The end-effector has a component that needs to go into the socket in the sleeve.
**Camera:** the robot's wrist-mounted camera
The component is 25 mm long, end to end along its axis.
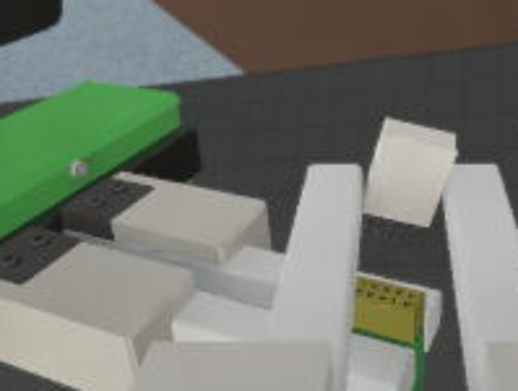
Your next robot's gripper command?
Swing the component's tail end 15° left and 6° away from the camera, pivoting on its leading end. Roll it 21° clockwise, as seen from its tail end. Move the component 1 mm left and 7 mm toward the camera. Then push it straight in.
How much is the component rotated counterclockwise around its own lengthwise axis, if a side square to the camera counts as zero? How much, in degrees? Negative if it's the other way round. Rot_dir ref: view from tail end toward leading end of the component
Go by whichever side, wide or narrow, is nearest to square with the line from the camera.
11
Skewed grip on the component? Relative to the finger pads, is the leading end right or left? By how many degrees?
Left, 15°
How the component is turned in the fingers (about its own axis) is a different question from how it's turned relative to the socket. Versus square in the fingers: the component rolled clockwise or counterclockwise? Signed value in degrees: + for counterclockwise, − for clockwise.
-1
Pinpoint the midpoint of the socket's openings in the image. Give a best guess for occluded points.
[384, 293]
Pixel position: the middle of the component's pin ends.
[386, 234]
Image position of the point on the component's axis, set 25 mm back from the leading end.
[420, 135]
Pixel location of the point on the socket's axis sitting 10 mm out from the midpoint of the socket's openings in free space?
[384, 252]
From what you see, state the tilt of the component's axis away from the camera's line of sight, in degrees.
50°
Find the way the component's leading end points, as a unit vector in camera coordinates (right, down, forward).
[-0.26, 0.84, 0.48]
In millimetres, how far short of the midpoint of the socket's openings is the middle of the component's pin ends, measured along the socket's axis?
9 mm
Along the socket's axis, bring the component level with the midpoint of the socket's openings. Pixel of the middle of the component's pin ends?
[387, 268]
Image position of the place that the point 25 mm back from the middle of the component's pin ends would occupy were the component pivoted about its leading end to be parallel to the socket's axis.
[385, 124]
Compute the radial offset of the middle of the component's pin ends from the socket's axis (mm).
7 mm
